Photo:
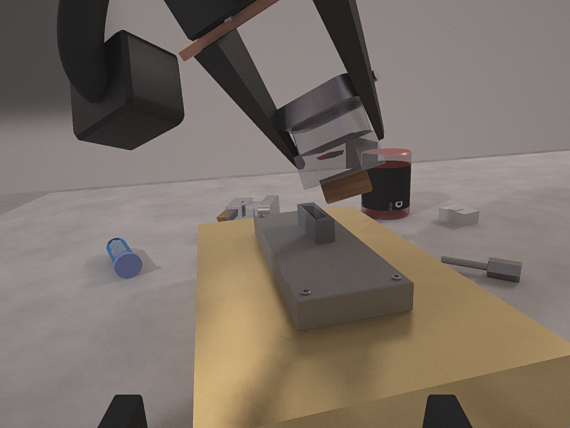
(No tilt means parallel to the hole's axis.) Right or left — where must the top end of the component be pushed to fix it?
It must be pushed to the right.
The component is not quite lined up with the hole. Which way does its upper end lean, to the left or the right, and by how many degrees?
To the left, 17°
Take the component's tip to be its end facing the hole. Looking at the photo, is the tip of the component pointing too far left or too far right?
It's pointing too far right.
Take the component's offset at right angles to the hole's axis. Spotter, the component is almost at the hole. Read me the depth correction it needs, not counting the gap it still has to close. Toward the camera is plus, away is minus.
+9 mm
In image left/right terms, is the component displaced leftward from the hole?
No
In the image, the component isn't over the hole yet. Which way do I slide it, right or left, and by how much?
Left, 23 mm
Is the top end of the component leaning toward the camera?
No
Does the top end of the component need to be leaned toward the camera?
Yes
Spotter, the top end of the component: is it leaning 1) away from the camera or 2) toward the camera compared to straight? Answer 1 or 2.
1
